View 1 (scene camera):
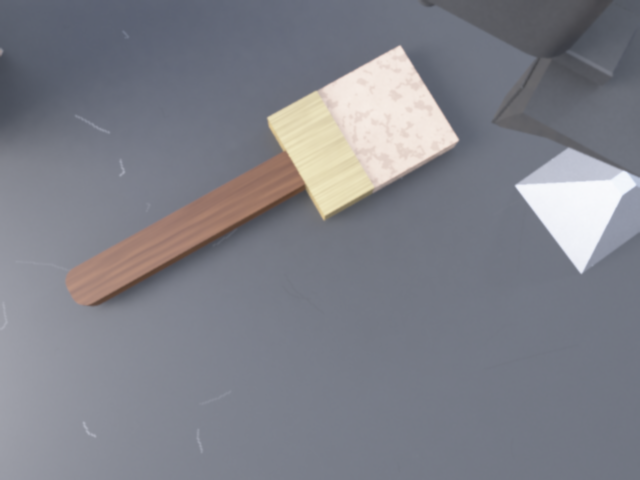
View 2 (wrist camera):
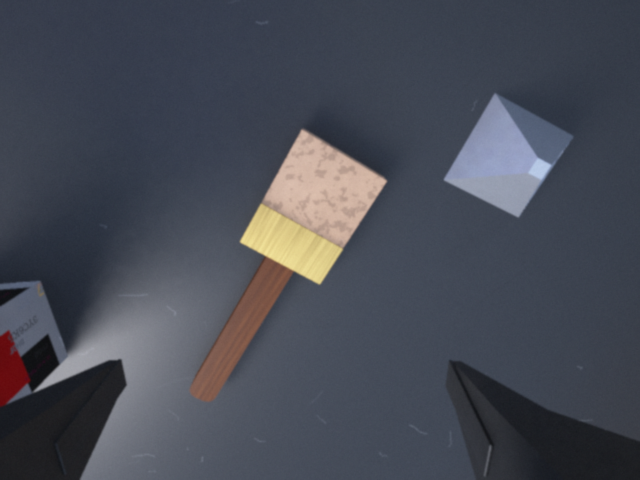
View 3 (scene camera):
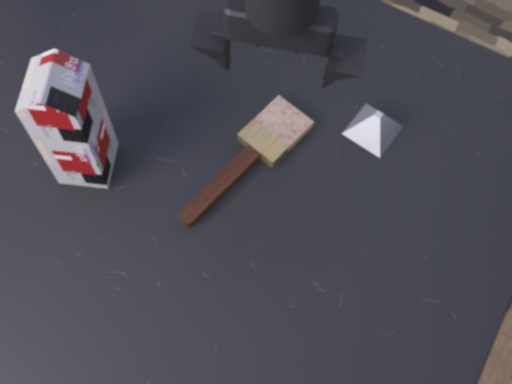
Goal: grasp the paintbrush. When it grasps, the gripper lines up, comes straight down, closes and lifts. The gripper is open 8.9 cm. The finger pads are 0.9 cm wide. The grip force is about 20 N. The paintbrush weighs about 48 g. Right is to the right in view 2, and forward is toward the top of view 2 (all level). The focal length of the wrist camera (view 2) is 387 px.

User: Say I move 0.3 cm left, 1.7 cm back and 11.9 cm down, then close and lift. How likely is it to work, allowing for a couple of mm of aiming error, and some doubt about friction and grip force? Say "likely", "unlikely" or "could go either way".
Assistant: could go either way

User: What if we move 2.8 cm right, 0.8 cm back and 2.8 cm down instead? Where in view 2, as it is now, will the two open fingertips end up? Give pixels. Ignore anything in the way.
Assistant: [247, 338] and [500, 338]

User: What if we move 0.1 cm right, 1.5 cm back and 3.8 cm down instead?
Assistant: [181, 337] and [415, 338]
